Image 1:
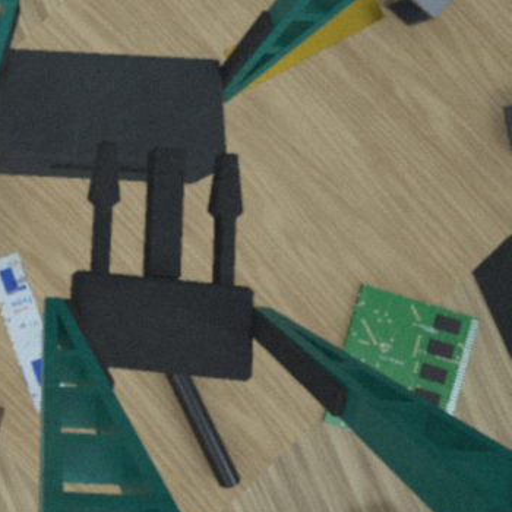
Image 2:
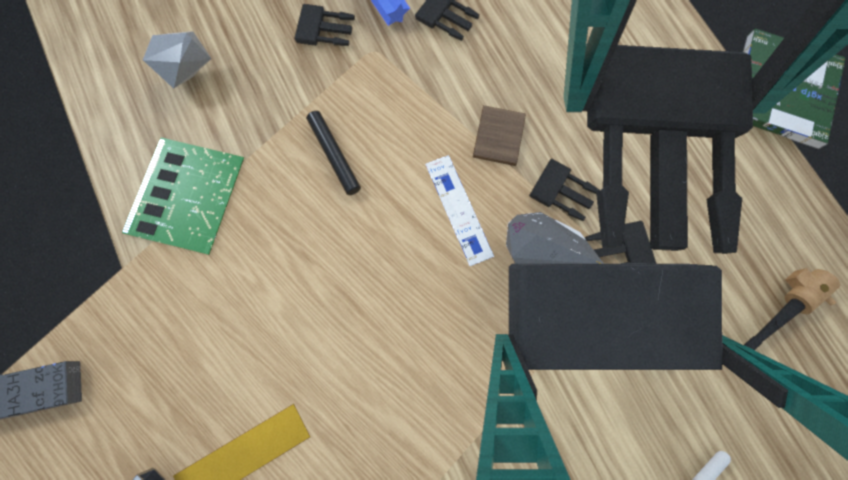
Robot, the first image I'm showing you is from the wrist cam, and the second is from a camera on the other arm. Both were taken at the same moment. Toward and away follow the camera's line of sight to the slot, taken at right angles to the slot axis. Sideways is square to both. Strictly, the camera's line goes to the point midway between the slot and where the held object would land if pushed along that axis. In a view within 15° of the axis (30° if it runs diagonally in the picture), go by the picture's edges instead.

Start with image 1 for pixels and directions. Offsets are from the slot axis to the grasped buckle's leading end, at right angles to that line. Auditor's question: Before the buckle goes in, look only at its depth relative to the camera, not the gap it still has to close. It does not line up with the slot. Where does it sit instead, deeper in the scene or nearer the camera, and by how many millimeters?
Nearer the camera, 31 mm

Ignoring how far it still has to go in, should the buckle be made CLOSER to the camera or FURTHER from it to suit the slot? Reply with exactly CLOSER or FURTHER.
FURTHER

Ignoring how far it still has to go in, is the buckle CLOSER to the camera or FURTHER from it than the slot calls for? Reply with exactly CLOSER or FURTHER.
CLOSER

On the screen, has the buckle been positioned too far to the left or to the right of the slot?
It has been positioned too far to the right.

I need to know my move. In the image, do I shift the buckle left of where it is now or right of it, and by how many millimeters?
Left of it, 11 mm

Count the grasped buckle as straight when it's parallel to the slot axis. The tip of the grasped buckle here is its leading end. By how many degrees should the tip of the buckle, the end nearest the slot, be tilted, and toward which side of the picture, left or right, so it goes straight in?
5° to the left

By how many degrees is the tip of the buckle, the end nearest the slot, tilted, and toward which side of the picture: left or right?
5° to the right

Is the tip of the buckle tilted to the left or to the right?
The tip is tilted to the right.

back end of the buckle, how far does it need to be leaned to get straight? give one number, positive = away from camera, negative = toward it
-4°

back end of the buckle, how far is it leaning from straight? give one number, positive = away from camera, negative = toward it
+4°

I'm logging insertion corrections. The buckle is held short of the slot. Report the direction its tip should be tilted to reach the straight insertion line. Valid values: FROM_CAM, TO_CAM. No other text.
FROM_CAM
